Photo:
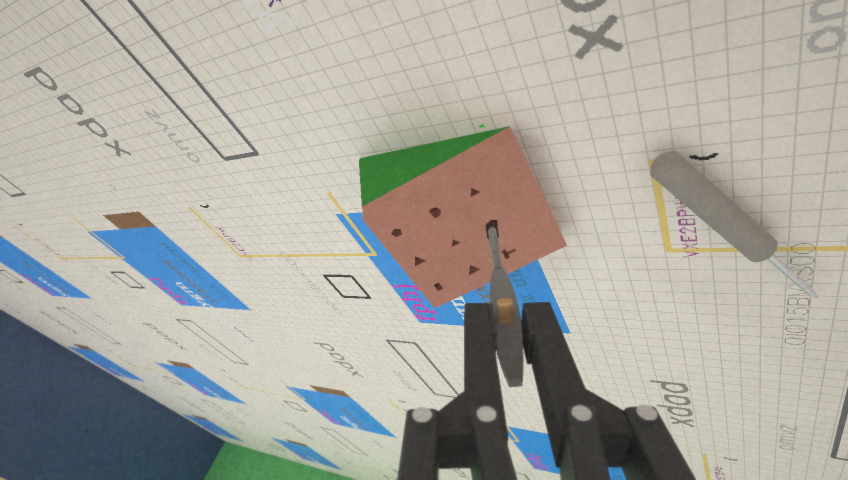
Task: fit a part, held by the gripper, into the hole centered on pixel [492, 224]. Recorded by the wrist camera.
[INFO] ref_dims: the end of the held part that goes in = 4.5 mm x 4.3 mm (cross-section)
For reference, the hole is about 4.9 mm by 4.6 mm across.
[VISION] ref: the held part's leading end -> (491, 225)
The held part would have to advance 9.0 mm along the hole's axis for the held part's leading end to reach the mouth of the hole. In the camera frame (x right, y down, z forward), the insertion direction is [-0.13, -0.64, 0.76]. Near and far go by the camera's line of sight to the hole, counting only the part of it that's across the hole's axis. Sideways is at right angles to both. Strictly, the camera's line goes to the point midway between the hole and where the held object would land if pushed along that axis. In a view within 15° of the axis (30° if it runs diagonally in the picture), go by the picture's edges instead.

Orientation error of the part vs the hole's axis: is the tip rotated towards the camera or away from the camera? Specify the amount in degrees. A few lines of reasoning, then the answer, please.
If it were straight, the part would be seen about 40° from end-on
It's seen about 41° from end-on
Its tail end leans 41 - 40 = 1° away from the camera, so its tip points towards the camera
=> Towards, 1 degree
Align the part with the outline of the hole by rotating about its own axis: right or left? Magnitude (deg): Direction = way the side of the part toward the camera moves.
Unclear from this view: somewhere between 28 degrees left and 1 degree right. I'd look again from closer, or from another side.
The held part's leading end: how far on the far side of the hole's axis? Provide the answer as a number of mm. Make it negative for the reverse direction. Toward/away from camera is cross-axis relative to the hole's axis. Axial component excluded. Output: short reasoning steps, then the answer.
Tip at (491, 225), hole at (492, 224)
Gap along the axis ≈ 9.0 mm
Pushed straight in, it lands at (486, 211)
Its miss has a component of 14.0 px towards the camera
Scale that way ≈ 1.91 px/mm
Offset = 14.0 / 1.91 = 7.3 mm
=> -7.3
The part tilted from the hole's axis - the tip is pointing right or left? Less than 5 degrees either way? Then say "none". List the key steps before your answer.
Tip at (491, 225)
50 mm back along its center line: (506, 326)
If it were straight, that would be at (527, 319)
The difference has a component of 21.7 px left
At about 3.18 px/mm, that's 21.7 / 3.18 = 6.8 mm
Its tail end leans asin(6.8 / 50) = 8° that way, so its tip points right
=> Right
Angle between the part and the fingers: 11 degrees
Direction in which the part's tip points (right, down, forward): [0.00, -0.69, 0.73]
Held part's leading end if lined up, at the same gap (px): (498, 237)
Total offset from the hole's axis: 7.4 mm
